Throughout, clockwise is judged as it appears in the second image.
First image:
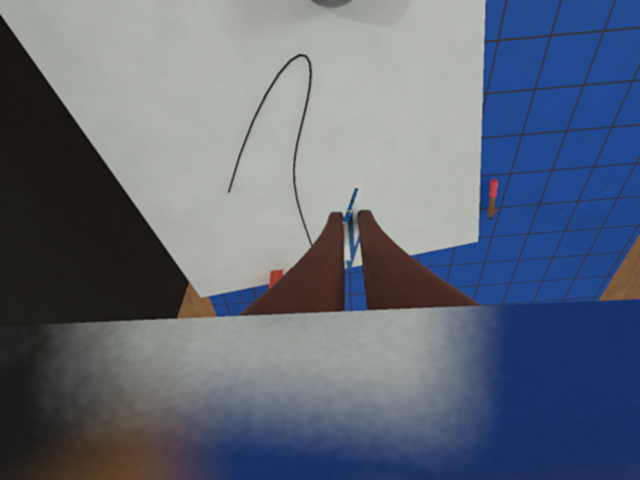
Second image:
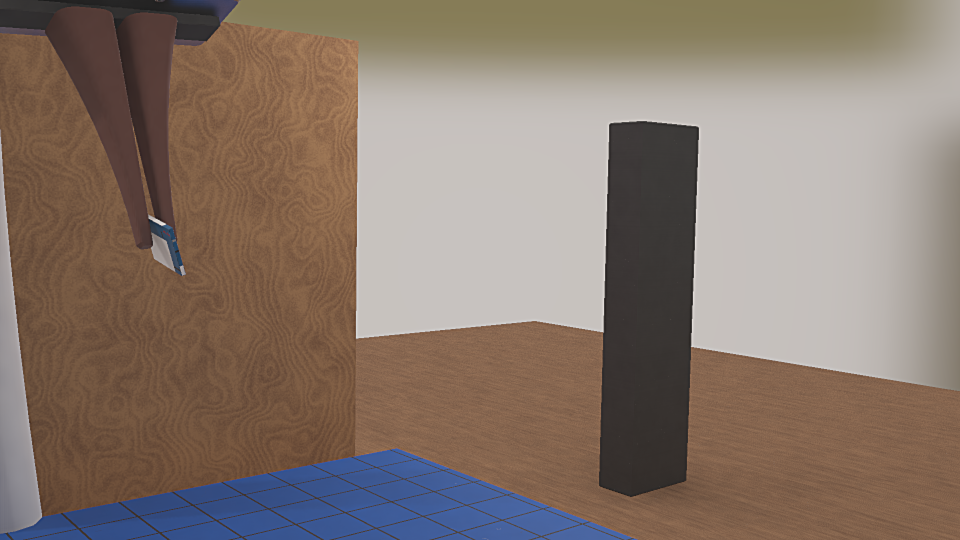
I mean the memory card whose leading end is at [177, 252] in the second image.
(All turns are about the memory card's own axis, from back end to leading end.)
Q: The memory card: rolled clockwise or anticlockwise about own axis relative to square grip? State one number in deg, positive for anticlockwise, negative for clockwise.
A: 17

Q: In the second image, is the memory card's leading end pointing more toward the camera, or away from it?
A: Toward

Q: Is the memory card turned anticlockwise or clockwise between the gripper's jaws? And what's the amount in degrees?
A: Anticlockwise, 17°
